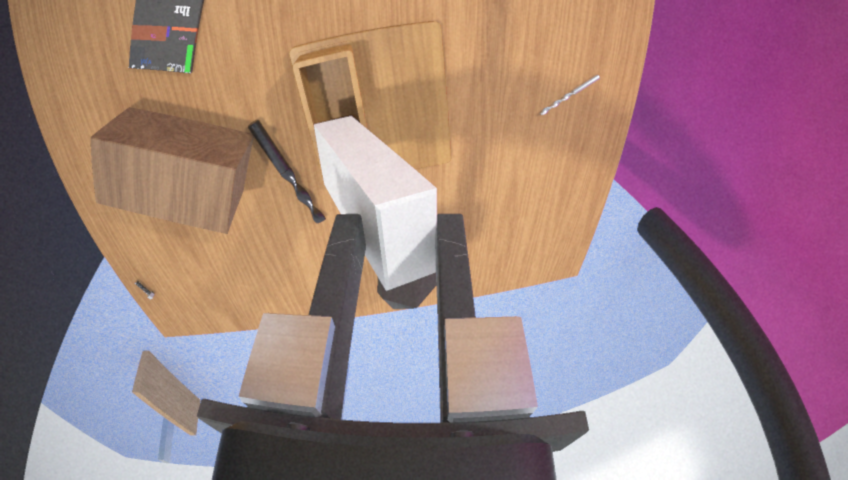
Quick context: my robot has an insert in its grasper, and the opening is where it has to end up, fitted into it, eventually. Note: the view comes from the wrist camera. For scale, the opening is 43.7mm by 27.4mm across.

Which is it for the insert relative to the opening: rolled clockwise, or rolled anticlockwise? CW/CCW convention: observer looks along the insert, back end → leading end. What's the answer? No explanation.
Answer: Clockwise

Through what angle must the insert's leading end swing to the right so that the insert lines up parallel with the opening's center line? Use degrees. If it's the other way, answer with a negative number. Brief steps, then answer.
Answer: Leading end at (336, 150)
50 mm back along its center line: (363, 184)
If it were straight, that would be at (336, 195)
The difference has a component of 27.0 px to the right
At about 2.13 px/mm, that's 27.0 / 2.13 = 12.7 mm
Its back end leans asin(12.7 / 50) = 15° that way, so its leading end points to the left
=> 15

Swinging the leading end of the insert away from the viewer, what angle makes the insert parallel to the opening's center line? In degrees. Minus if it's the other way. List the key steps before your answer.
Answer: Leading end at (336, 150)
50 mm back along its center line: (363, 184)
If it were straight, that would be at (336, 195)
The difference has a component of 8.7 px toward the viewer
At about 1.83 px/mm, that's 8.7 / 1.83 = 4.8 mm
Its back end leans asin(4.8 / 50) = 6° that way, so its leading end points away from the viewer
=> -6

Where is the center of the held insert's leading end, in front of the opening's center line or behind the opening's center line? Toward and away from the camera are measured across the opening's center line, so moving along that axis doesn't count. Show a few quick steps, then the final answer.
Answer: Leading end at (336, 150), opening at (330, 97)
Gap along the axis ≈ 7.4 mm
Pushed straight in, it lands at (336, 145)
Its miss has a component of 47.2 px away from the viewer
Scale that way ≈ 1.58 px/mm
Offset = 47.2 / 1.58 = 29.9 mm
=> Behind
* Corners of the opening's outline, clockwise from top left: (298, 68), (347, 56), (361, 126), (316, 137)
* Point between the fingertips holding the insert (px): (399, 229)
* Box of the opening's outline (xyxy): [298, 56, 361, 137]
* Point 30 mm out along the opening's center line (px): (328, 114)
